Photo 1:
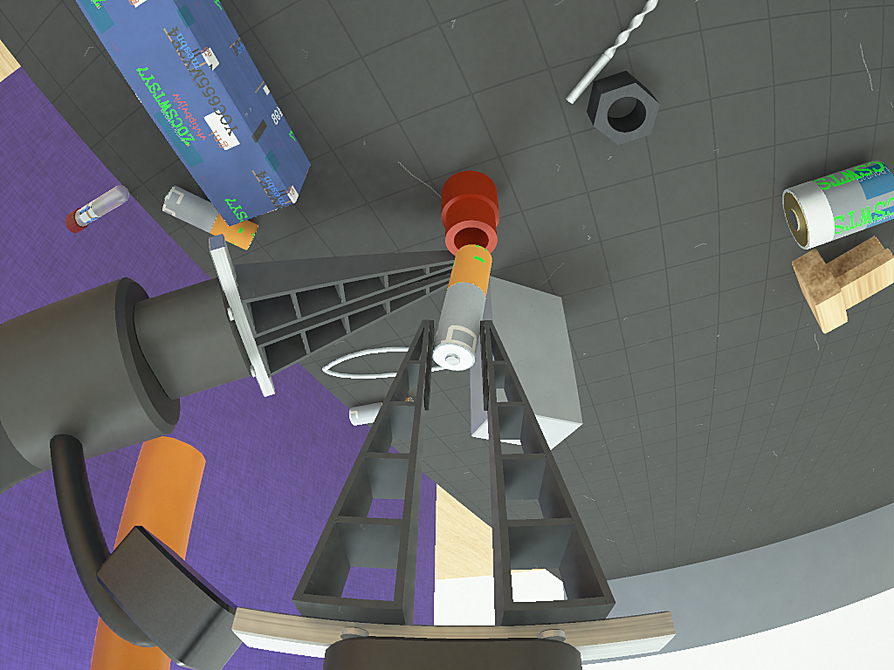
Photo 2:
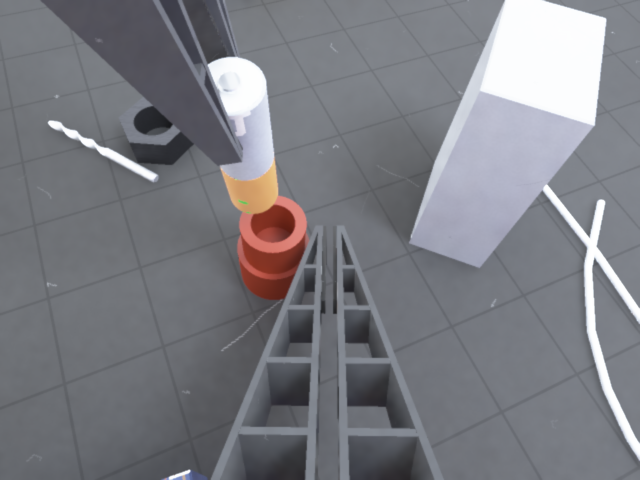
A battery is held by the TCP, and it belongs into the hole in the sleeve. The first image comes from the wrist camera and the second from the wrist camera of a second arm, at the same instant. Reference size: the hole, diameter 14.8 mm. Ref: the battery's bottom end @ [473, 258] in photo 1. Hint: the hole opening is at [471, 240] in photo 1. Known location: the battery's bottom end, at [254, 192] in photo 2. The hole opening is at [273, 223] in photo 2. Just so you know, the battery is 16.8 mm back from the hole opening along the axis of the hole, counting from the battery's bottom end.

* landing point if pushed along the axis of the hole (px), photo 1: [472, 230]
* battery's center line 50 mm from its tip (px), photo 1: [453, 357]
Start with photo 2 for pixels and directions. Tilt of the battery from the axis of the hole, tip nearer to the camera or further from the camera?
further
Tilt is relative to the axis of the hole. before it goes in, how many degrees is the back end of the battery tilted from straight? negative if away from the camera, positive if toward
+9°
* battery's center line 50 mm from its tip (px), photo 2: [230, 84]
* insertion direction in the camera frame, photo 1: [0.01, -0.78, 0.62]
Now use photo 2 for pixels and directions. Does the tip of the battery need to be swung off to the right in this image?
No.
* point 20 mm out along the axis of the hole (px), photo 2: [271, 187]
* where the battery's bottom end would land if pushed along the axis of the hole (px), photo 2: [256, 221]
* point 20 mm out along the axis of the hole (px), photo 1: [472, 273]
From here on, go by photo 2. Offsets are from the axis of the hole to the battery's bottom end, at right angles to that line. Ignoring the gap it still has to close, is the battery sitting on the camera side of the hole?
No
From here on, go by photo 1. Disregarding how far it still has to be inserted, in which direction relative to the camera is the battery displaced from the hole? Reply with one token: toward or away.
toward
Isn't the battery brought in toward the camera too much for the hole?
Yes
